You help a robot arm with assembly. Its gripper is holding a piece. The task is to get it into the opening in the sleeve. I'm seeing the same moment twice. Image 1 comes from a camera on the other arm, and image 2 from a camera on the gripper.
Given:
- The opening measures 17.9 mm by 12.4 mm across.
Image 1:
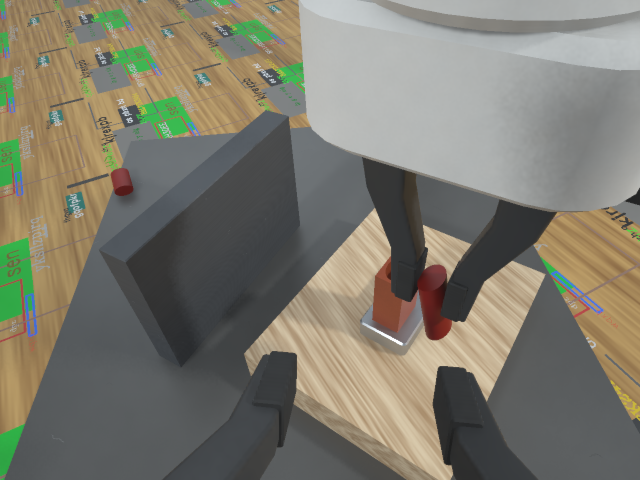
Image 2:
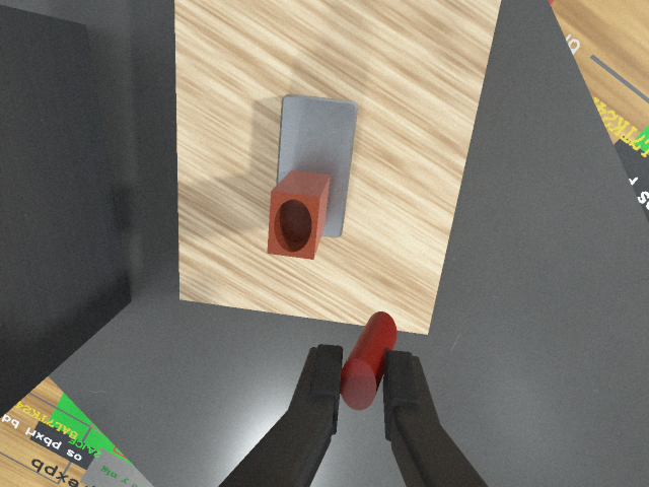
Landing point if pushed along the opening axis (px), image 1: [435, 340]
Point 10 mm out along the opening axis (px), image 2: [287, 236]
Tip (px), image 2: [381, 333]
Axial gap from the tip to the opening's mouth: 0.0107 m

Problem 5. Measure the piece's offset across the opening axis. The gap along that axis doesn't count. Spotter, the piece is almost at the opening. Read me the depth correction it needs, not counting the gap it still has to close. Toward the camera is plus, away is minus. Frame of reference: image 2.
+27.2 mm

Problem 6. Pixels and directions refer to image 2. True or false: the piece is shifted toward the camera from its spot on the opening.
False

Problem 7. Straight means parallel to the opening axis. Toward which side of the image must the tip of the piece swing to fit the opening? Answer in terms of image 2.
Left
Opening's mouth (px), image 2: [292, 226]

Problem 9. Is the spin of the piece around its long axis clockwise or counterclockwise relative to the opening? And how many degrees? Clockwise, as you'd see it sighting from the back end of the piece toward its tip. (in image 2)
Counterclockwise, 3.7°

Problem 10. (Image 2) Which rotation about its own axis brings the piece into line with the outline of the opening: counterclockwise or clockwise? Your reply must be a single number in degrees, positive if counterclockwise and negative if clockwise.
-3.7
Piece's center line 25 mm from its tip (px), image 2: [360, 378]
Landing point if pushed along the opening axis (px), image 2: [380, 316]
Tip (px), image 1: [438, 326]
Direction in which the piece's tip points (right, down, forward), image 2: [0.34, -0.29, 0.90]
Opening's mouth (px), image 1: [399, 268]
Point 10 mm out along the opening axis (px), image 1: [401, 255]
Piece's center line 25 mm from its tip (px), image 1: [432, 283]

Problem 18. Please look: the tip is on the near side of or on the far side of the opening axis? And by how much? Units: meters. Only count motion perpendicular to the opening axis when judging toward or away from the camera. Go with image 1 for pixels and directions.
Near side, 0.0374 m

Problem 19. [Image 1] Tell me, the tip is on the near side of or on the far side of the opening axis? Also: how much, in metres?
Near side, 0.0374 m
